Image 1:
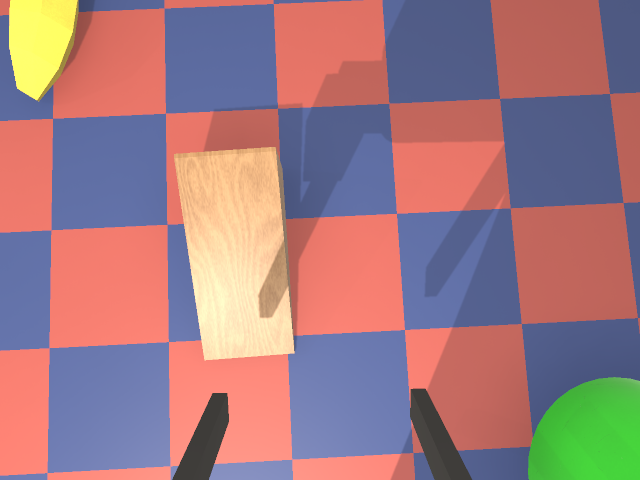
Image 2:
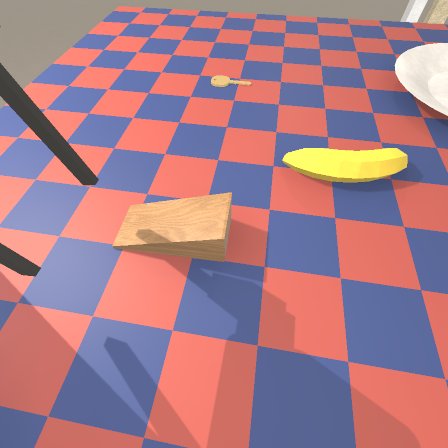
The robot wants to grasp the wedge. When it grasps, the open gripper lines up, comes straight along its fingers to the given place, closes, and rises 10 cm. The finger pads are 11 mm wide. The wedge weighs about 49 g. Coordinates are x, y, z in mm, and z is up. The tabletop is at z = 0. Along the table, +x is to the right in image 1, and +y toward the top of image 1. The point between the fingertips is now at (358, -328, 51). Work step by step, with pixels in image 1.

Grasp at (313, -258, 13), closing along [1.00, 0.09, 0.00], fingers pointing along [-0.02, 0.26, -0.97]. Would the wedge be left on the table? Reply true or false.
Open fingertips: (154, 235) and (294, 223)
Their height above the table: 13 mm
Way in: clear.
The fingers overlap it by 12 mm from their tips.
Width at the pads: 44 mm
Once gripped, the pads press on it head-on.
Weight: about 49 g
Center of mass: (239, 233)
The pads can hold that.
Answer: false
